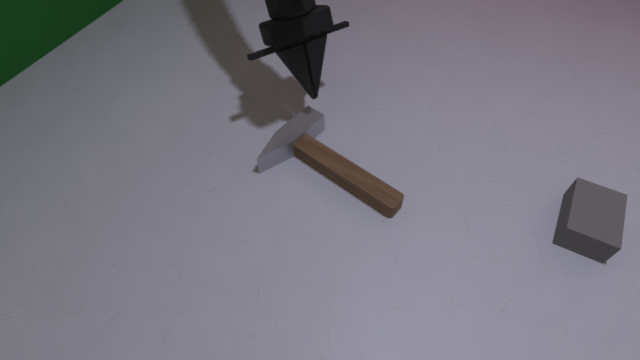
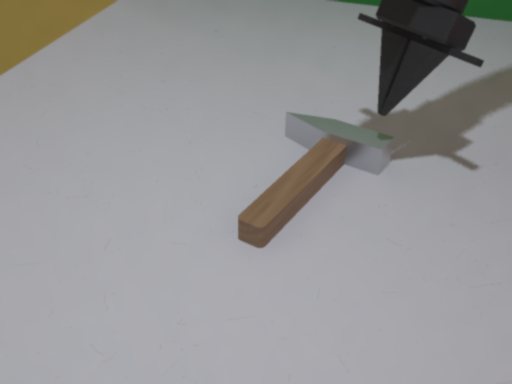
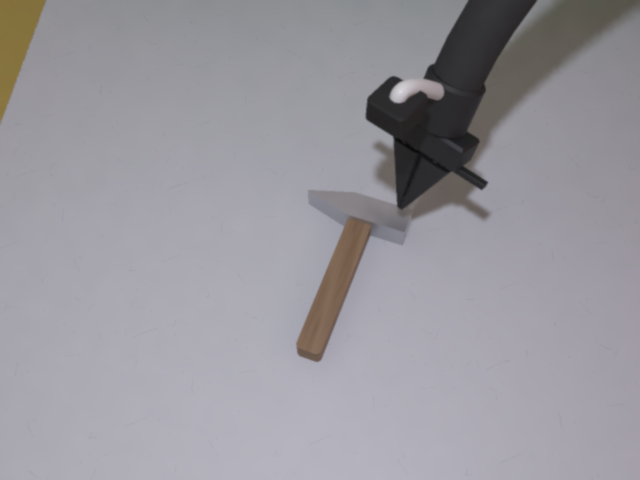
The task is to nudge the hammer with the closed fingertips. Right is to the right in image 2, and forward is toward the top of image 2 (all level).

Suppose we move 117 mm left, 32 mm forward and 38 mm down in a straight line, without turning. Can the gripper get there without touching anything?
Yes.
